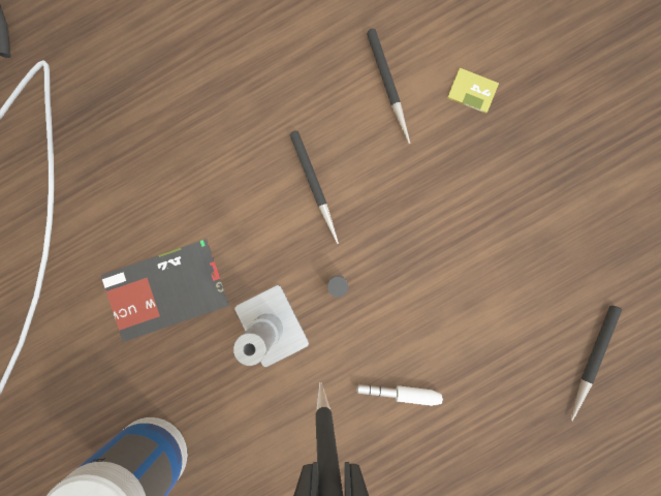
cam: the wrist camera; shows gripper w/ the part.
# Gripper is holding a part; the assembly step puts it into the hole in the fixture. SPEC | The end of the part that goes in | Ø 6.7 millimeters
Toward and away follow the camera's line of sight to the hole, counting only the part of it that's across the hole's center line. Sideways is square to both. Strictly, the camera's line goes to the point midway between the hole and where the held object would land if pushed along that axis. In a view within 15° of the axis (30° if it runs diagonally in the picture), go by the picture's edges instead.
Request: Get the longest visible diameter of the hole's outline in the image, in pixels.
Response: 13
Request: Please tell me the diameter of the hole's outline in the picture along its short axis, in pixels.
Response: 13
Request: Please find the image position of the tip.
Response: [320, 383]
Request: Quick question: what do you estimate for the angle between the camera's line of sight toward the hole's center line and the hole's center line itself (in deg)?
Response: 22
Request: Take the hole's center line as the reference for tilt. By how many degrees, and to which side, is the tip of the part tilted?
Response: 5° to the left
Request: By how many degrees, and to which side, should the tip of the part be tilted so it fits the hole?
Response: 5° to the right
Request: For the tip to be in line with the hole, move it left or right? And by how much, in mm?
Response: 44.5 mm left
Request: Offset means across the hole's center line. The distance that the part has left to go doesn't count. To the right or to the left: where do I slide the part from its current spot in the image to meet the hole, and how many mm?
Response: To the left, 44.5 mm
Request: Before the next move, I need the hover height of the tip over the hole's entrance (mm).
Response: 17.5
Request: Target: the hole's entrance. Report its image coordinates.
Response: [249, 349]
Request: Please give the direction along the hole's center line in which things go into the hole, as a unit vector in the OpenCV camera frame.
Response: [0.01, 0.02, 1.00]
